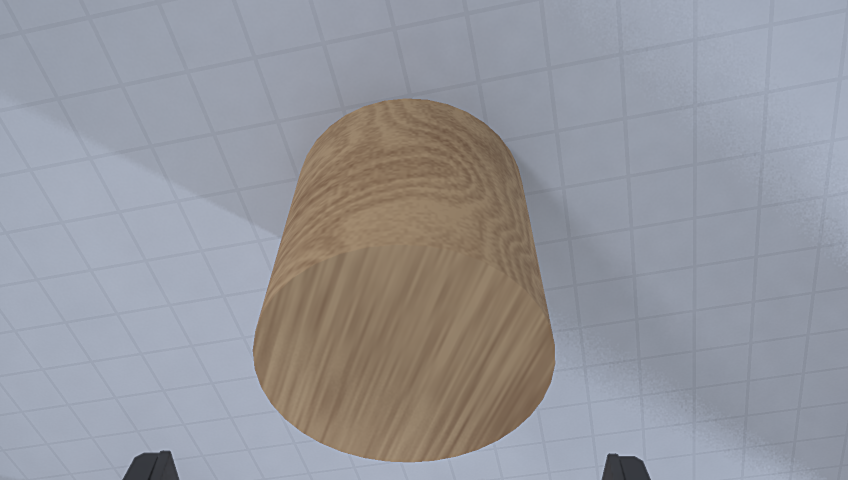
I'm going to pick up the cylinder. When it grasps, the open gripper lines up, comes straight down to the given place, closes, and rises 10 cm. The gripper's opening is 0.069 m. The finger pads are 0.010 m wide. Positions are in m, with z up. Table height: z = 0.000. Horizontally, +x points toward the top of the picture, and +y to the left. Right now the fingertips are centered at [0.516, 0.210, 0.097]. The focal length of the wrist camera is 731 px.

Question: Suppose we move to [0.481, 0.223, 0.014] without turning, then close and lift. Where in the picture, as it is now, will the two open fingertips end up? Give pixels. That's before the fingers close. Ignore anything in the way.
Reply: [236, 301] and [480, 303]

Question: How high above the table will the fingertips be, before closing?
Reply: 0.014 m

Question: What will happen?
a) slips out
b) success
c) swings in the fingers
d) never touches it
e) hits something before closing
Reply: e

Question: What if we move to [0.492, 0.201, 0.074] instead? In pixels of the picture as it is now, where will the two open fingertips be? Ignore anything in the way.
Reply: [274, 446] and [607, 448]

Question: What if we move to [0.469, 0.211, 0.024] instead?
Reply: [278, 357] and [524, 358]

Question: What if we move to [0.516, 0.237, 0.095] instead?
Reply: [12, 458] and [432, 461]

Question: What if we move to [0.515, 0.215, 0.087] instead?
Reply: [162, 420] and [559, 423]
